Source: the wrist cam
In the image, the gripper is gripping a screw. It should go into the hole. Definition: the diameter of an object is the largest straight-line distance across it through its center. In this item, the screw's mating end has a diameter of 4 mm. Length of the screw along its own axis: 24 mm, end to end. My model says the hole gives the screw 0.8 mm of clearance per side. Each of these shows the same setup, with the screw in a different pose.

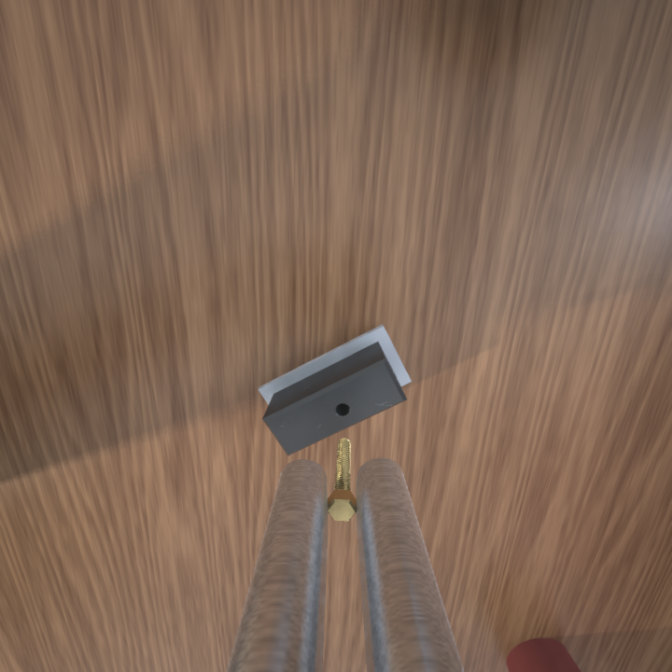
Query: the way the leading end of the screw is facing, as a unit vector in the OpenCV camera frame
[0.03, -0.30, 0.95]

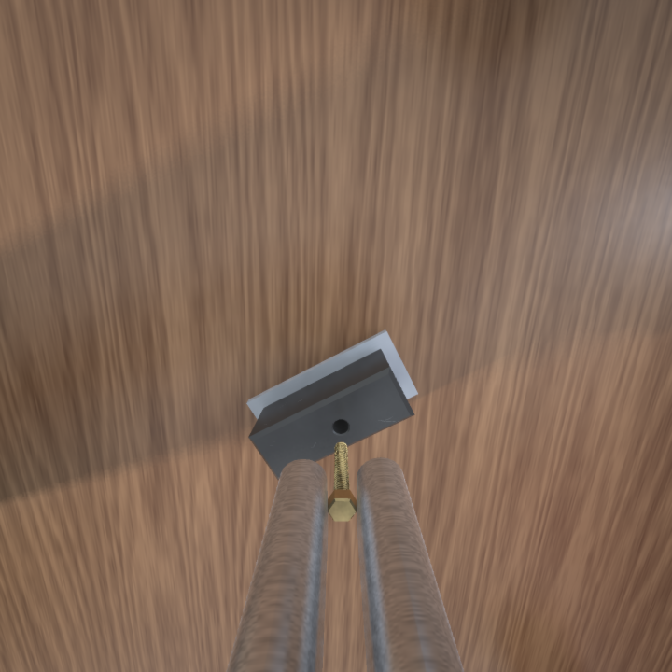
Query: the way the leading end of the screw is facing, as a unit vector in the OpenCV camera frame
[-0.02, -0.24, 0.97]
